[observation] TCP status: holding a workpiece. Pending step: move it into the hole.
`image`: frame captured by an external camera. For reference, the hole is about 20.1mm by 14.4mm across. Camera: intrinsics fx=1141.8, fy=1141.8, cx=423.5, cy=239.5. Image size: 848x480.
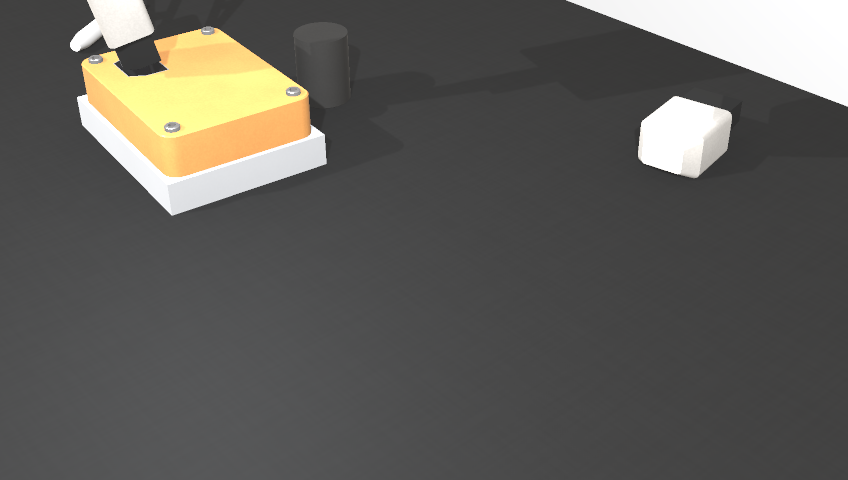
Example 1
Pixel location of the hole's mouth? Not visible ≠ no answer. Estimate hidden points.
(139, 65)
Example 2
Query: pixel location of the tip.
(137, 53)
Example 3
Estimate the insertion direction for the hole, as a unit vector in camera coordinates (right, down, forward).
[0.01, 0.84, 0.55]
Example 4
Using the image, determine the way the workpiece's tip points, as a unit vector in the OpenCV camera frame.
[0.13, 0.63, 0.76]
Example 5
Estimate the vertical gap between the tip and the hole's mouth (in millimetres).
4.9
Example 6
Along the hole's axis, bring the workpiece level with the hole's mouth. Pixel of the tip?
(138, 65)
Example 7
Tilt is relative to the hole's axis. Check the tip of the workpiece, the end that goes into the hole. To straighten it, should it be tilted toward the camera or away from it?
Toward the camera
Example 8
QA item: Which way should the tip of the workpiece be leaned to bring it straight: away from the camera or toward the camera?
The tip should be leaned 15° toward the camera.
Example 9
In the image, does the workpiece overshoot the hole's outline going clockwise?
Yes.
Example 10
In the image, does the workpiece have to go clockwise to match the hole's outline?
No.
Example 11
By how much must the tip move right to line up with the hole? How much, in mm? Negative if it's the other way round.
0.2
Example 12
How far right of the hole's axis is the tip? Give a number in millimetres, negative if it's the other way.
-0.2
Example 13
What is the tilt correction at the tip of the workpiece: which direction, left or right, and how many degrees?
Left, 11°
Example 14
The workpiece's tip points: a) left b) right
b
